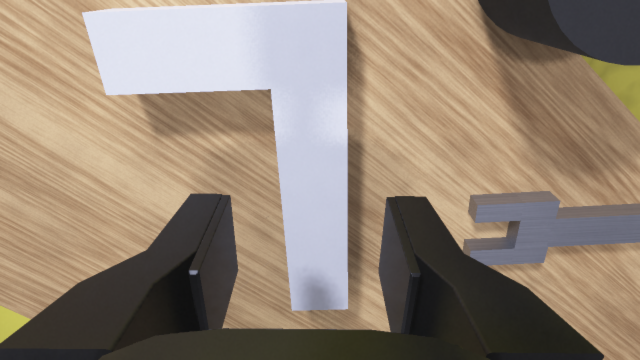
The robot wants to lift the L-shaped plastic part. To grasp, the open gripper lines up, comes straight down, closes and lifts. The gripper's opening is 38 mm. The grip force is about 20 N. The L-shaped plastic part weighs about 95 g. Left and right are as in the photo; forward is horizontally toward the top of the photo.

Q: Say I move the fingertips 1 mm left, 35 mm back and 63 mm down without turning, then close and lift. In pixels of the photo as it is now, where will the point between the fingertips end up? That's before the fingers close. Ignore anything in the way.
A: (310, 216)

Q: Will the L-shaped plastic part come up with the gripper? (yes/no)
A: yes

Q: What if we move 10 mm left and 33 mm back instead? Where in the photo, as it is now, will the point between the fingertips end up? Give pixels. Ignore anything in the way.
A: (276, 325)

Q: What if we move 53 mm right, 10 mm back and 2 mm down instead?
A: (500, 261)

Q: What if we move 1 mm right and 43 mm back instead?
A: (315, 347)

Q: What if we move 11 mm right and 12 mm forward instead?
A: (353, 193)

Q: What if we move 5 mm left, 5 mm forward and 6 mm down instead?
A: (288, 204)

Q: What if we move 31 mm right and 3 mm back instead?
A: (425, 243)

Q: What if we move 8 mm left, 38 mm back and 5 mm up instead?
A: (283, 351)
